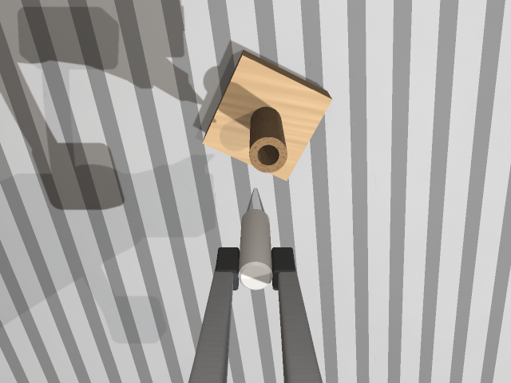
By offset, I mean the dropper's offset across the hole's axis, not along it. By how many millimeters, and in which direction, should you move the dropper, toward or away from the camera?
15.2 mm toward the camera
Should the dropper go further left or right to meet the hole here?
right
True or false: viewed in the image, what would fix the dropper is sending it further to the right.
True
